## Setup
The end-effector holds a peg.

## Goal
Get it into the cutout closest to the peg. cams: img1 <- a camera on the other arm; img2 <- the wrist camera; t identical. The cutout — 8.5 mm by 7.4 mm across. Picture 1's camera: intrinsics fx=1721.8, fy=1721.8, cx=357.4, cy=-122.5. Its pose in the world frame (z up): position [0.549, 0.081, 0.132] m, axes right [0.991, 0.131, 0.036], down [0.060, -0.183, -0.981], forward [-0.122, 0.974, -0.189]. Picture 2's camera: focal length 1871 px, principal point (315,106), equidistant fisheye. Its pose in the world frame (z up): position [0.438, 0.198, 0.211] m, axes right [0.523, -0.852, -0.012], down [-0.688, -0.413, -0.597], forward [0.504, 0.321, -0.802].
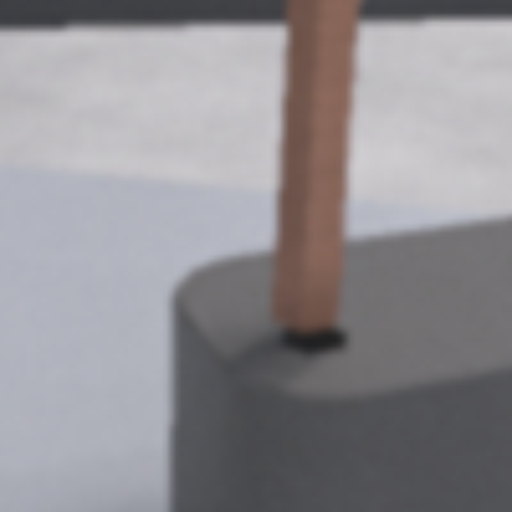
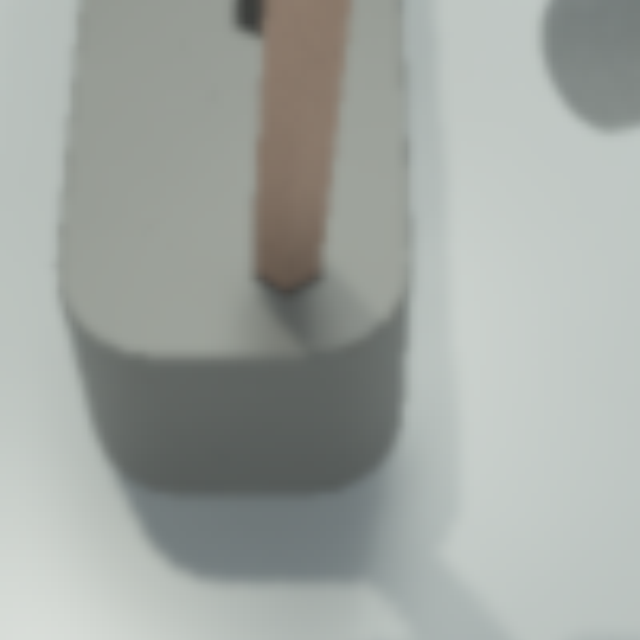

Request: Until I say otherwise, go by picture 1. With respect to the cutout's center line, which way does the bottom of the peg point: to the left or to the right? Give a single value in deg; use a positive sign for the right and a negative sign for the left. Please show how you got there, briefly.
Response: Bottom at (305,314)
30 mm back along its center line: (320,58)
If it were straight, that would be at (314,52)
The difference has a component of 6.9 px to the right
At about 9.4 px/mm, that's 6.9 / 9.4 = 0.7 mm
Its tail end leans asin(0.7 / 30) = 1° that way, so its bottom points to the left
Answer: -1
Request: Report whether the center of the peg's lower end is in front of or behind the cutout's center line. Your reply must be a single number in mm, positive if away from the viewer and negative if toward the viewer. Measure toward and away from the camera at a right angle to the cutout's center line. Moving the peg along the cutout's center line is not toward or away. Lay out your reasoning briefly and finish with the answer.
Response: Picture 1: bottom at (305,314), cutout at (313,338)
Picture 2: bottom at (286,256), cutout at (288,263)
Let g be the gap along the axis, d the offset away from picture 1's camera, and s the offset to the right in picture 1
s ≈ -1.0 mm
In picture 1 it looks 2.5 mm out along the axis: 0.9 g + 0.44 d = 2.5
In picture 2 it looks -0.1 mm across the axis (right is positive): -0.9 d + 0.44 s = -0.1
Solving: g = 3.0 mm, d = -0.4 mm
Answer: -0.4
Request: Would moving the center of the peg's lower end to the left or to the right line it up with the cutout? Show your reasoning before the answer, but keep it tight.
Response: Bottom at (305,314), cutout at (313,338)
Gap along the axis ≈ 2.9 mm
Pushed straight in, it lands at (304,339)
Its miss has a component of 8.6 px to the left
Scale that way ≈ 9.04 px/mm
Offset = 8.6 / 9.04 = 1.0 mm
Answer: Right
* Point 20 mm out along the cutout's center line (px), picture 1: (319,166)
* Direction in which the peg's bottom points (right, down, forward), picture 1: [-0.06, 0.97, 0.25]
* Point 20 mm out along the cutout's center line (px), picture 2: (282,152)
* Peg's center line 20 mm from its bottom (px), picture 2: (295,144)
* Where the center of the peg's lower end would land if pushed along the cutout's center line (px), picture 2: (287,271)
